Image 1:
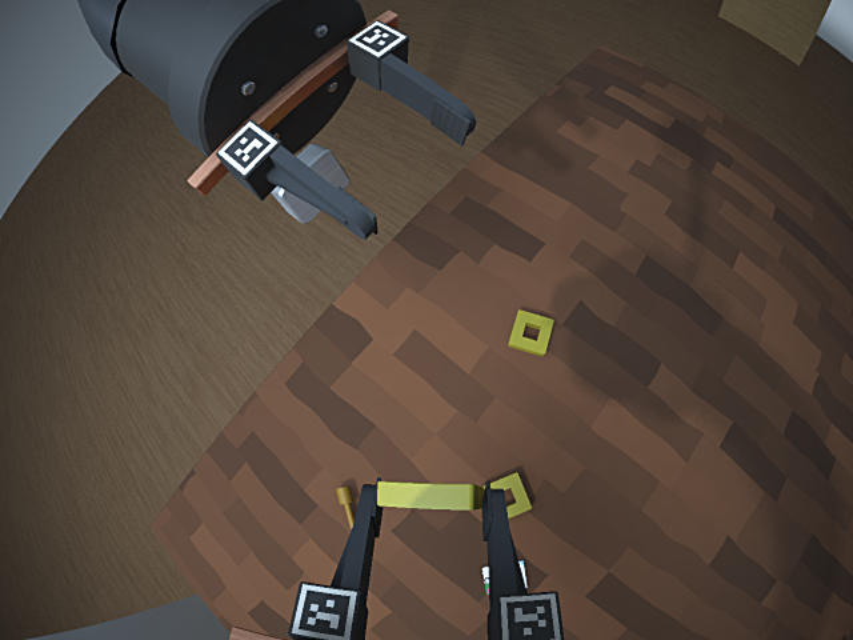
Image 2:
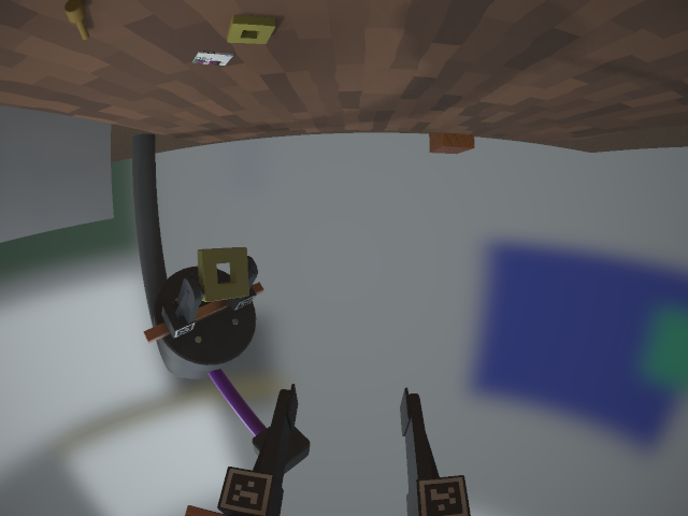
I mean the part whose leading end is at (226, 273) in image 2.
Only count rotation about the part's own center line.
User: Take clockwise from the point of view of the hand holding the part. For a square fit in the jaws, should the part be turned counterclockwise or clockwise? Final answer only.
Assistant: Clockwise
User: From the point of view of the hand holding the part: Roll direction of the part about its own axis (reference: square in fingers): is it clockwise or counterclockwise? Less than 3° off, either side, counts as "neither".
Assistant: Counterclockwise
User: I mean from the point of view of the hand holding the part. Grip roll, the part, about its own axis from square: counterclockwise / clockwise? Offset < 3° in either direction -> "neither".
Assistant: Counterclockwise
